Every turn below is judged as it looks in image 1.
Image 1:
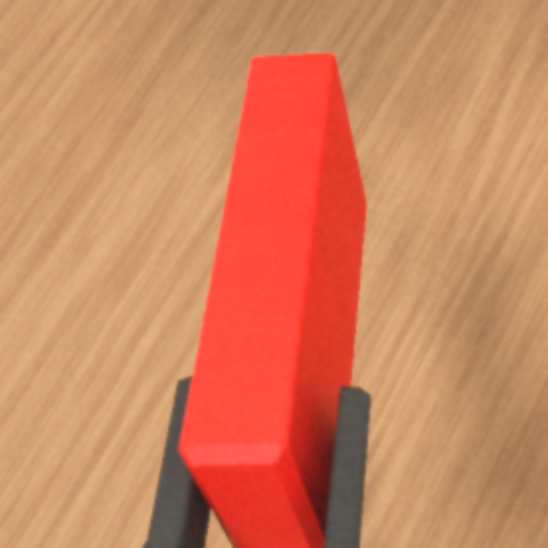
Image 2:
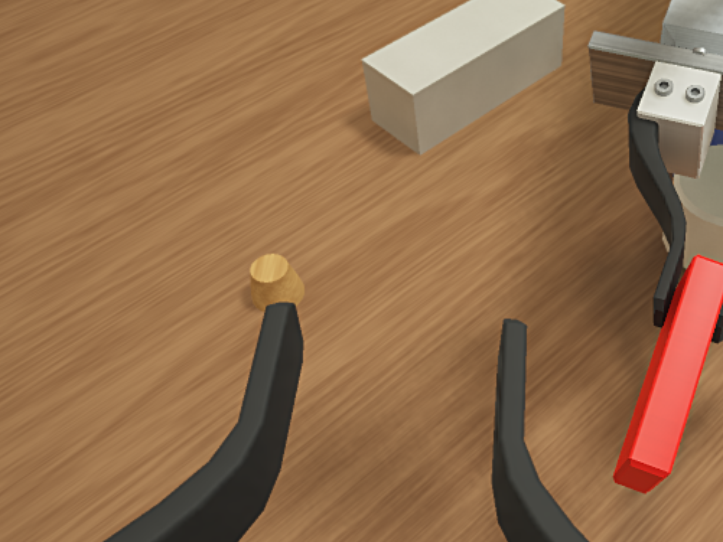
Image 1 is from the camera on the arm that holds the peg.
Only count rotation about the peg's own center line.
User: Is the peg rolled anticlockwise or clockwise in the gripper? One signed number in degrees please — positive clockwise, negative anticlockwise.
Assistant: -11
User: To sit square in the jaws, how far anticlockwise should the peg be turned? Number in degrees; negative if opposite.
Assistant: -11
